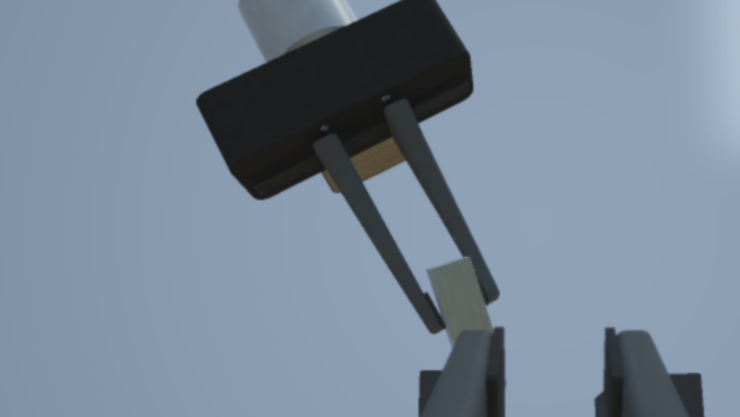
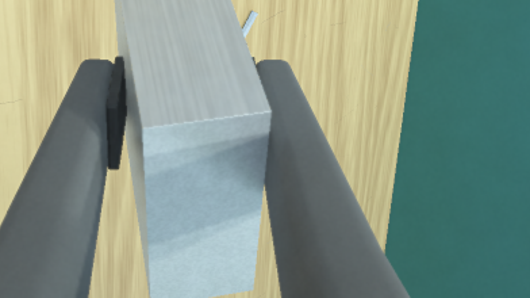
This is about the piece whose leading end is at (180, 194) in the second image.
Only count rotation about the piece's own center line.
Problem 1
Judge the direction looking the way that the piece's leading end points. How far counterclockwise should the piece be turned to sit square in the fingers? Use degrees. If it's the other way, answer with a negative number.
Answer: -10
